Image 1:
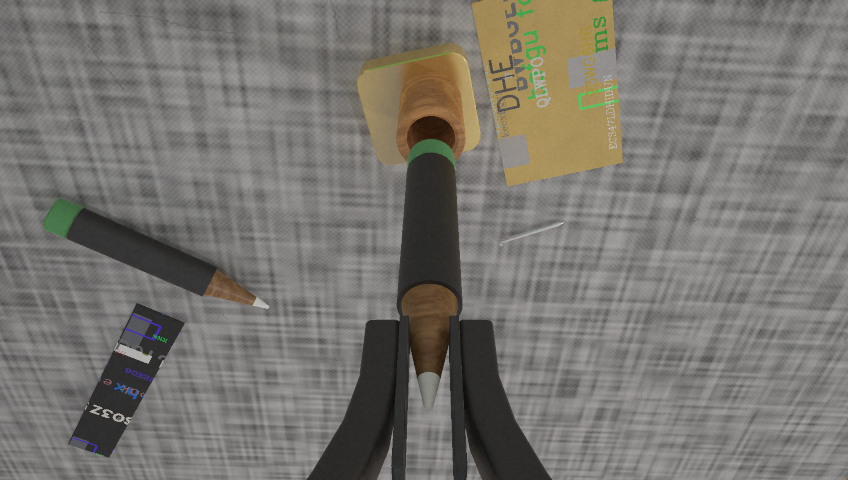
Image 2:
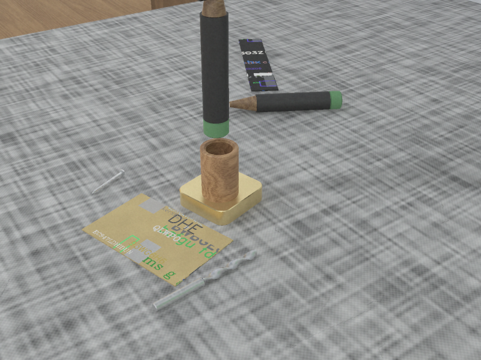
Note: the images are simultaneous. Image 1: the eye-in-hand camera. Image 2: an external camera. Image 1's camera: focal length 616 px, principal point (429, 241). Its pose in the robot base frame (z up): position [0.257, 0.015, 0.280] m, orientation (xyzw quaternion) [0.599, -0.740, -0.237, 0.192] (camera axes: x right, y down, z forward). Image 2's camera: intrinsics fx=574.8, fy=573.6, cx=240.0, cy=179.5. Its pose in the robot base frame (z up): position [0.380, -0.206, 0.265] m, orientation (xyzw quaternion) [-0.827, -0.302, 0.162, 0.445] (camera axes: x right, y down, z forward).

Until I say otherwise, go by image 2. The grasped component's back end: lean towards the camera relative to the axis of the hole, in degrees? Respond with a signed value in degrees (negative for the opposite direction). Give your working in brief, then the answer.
Leading end at (216, 132)
50 mm back along its center line: (214, 59)
If it were straight, that would be at (214, 60)
The difference has a component of 0.1 px further from the camera
At about 0.62 px/mm, that's 0.1 / 0.62 = 0.2 mm
Its back end leans asin(0.2 / 50) = 0° that way
Answer: 0
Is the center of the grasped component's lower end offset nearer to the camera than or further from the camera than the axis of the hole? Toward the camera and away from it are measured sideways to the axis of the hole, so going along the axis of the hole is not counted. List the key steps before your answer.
Image 2: leading end at (216, 132), hole at (219, 147)
Image 1: leading end at (431, 159), hole at (430, 140)
Let g be the gap along the axis, d the offset away from image 2's camera, and s the offset to the right in image 2
s ≈ -1.7 mm
In image 2 it looks 9.3 mm out along the axis: 0.86 g + 0.5 d = 9.3
In image 1 it looks 0.1 mm across the axis (right is positive): -0.58 d - 0.81 s = 0.1
Solving: g = 9.5 mm, d = 2.2 mm
Answer: Further
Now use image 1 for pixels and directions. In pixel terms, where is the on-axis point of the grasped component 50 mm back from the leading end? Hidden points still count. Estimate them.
(430, 240)
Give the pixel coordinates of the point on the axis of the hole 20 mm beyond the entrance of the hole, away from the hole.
(431, 166)
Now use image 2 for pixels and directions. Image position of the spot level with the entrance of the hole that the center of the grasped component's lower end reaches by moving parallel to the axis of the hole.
(216, 145)
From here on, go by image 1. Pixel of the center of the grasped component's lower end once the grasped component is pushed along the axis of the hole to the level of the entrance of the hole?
(431, 146)
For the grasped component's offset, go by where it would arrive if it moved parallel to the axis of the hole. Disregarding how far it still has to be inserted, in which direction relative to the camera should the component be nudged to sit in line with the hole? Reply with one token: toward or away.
toward
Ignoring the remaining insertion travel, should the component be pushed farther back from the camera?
No.
